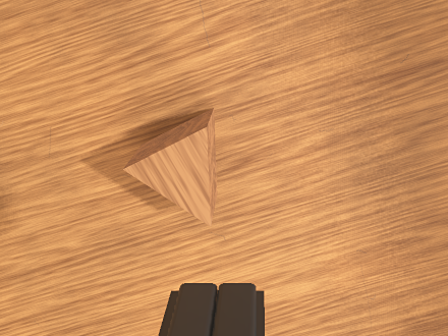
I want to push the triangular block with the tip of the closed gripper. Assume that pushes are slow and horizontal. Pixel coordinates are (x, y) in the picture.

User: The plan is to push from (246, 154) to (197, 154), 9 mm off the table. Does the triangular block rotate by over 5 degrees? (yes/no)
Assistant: no

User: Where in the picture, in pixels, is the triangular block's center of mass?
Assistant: (186, 161)
